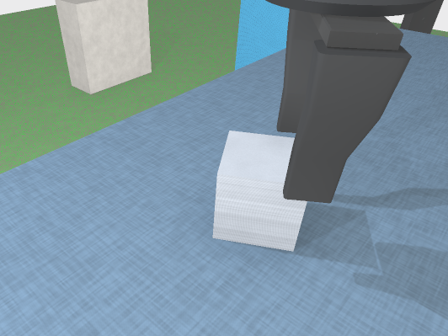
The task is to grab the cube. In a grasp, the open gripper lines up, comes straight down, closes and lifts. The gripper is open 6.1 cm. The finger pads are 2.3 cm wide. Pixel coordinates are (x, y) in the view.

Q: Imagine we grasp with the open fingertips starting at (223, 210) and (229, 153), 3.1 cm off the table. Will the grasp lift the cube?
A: Yes.
